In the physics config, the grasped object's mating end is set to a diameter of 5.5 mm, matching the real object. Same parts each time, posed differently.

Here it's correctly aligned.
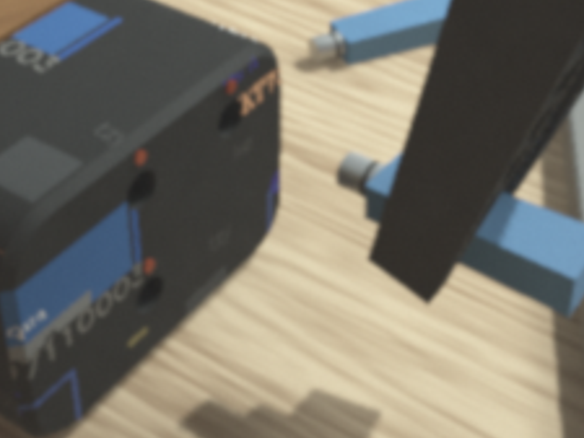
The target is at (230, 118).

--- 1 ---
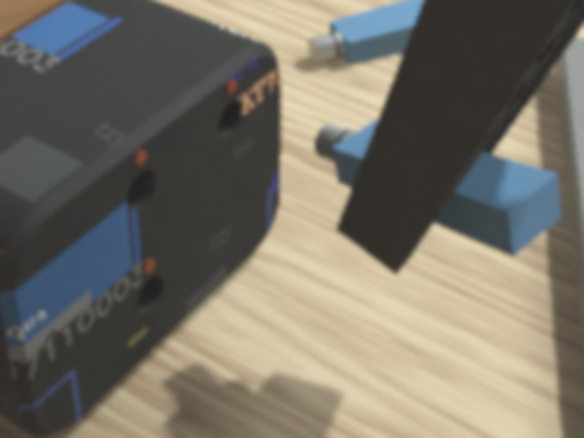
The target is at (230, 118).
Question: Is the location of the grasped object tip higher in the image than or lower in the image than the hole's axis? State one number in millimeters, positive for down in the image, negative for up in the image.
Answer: -2.6

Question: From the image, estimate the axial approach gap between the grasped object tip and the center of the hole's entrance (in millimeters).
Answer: 14.5 mm

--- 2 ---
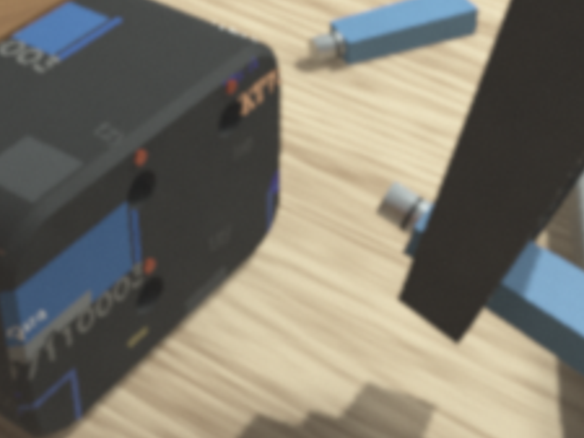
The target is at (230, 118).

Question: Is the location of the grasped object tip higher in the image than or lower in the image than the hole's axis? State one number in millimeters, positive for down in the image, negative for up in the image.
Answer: 1.5

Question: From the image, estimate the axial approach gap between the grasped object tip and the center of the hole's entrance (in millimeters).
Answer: 27.2 mm

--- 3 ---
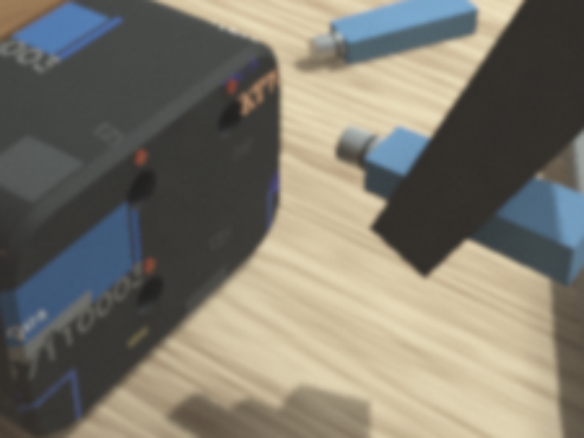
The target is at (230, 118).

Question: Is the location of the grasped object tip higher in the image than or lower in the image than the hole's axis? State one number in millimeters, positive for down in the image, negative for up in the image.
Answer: -3.3

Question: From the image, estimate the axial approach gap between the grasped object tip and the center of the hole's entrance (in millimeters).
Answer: 19.0 mm

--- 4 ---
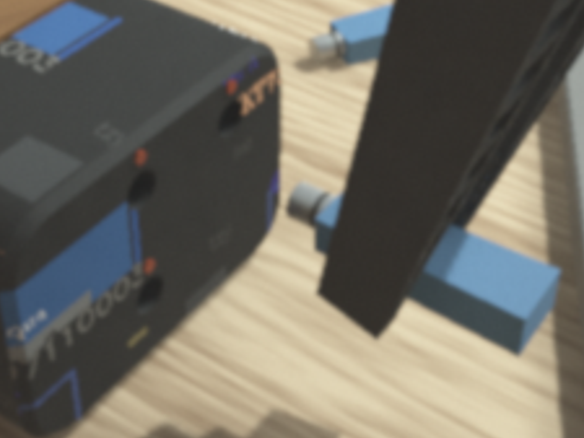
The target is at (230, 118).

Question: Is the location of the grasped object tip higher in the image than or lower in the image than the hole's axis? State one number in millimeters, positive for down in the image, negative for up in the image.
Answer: 6.7

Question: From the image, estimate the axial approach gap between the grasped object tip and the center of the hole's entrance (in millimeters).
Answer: 17.5 mm

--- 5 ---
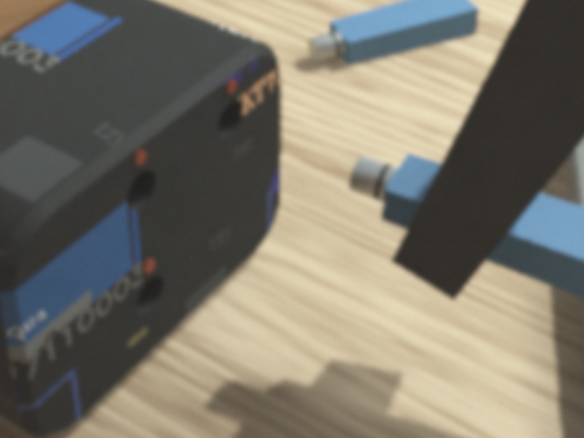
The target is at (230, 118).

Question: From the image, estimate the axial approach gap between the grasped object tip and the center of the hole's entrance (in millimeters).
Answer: 20.7 mm

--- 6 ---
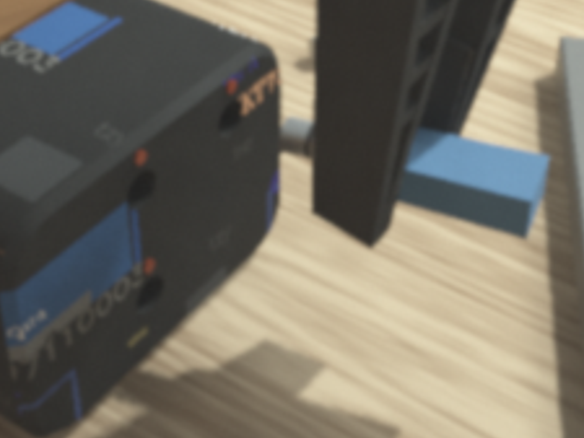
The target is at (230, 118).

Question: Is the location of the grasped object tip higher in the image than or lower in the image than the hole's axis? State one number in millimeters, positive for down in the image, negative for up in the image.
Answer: -1.2

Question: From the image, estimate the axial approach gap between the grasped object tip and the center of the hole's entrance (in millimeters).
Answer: 10.2 mm

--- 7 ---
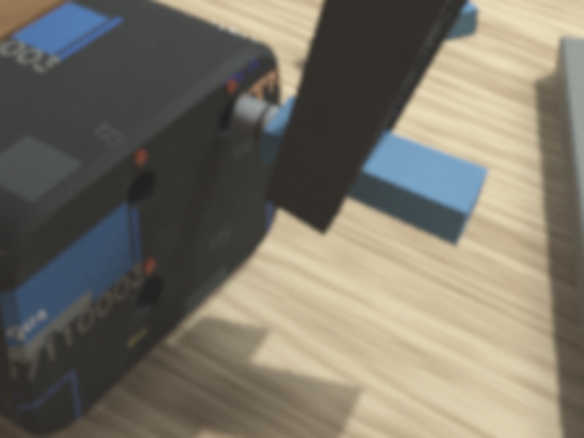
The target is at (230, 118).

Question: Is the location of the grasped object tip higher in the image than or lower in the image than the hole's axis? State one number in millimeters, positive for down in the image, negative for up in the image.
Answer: -1.3

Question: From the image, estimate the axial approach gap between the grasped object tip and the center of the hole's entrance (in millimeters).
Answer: 1.4 mm
